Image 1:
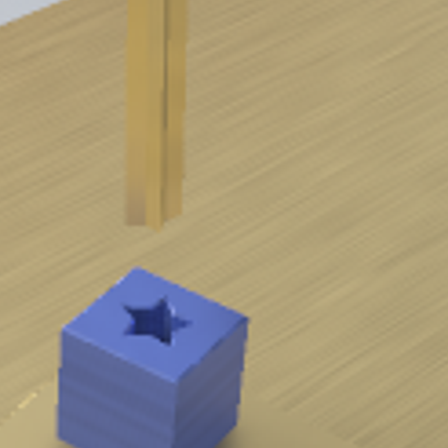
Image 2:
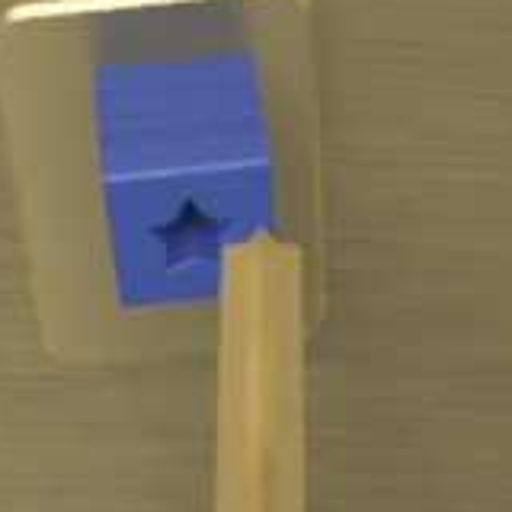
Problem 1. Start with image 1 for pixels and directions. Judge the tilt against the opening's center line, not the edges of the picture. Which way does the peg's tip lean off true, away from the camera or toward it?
Away

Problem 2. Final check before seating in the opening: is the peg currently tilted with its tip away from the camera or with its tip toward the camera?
It is tilted with its tip 6° away from the camera.

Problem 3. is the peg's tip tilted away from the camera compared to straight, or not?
yes

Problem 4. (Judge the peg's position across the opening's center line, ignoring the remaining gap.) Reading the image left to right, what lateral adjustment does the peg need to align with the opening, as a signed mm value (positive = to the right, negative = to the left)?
+2 mm

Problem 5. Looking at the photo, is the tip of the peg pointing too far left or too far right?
It's pointing too far right.

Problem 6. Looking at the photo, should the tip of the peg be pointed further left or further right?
It should be pointed further left.

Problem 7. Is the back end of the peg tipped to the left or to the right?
left

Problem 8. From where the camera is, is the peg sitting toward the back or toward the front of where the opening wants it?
back

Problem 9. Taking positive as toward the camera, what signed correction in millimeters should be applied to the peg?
+8 mm

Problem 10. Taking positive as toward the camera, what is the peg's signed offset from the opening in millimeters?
-8 mm
